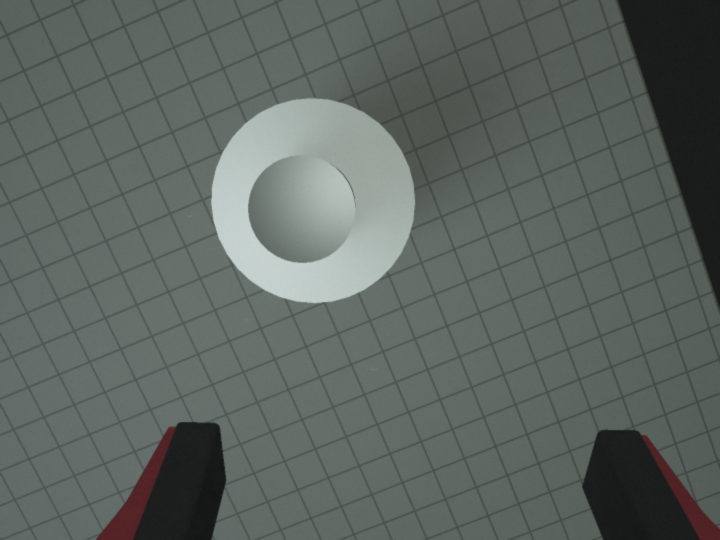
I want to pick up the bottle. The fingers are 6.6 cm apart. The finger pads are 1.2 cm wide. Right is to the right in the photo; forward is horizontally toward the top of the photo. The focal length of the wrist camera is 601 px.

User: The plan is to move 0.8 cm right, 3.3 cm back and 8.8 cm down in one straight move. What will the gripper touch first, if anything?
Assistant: Nothing

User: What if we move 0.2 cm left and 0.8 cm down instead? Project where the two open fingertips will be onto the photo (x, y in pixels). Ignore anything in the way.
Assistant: [220, 434] and [561, 440]

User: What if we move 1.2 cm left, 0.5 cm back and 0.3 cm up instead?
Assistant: [153, 489] and [527, 496]

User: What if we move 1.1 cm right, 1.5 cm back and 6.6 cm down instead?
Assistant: [313, 400] and [537, 404]

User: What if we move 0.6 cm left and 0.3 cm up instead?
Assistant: [182, 461] and [559, 468]

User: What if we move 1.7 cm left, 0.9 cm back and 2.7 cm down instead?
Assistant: [176, 435] and [467, 441]

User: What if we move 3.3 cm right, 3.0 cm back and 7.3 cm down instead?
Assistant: [385, 437] and [598, 441]

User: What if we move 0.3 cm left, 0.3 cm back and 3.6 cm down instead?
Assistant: [242, 395] and [516, 400]
